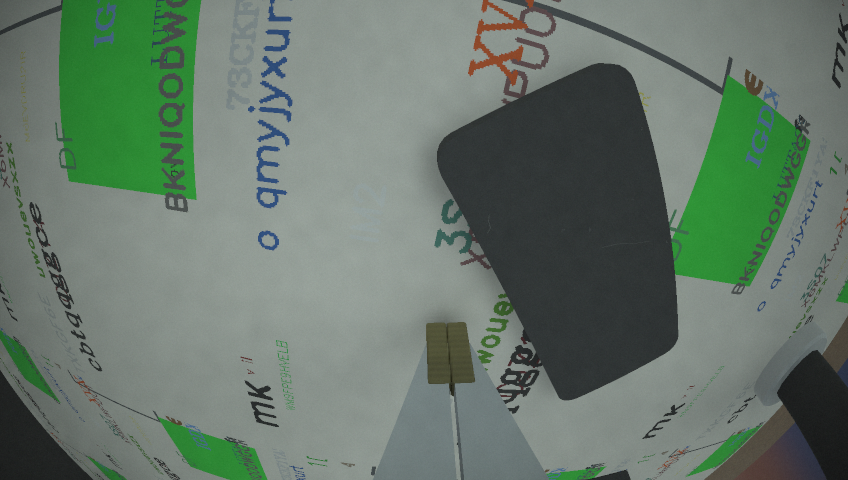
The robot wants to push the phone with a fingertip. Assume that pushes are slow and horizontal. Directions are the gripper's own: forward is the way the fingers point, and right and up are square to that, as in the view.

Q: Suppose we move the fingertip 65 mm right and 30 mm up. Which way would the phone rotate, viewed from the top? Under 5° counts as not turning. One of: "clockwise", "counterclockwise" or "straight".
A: straight
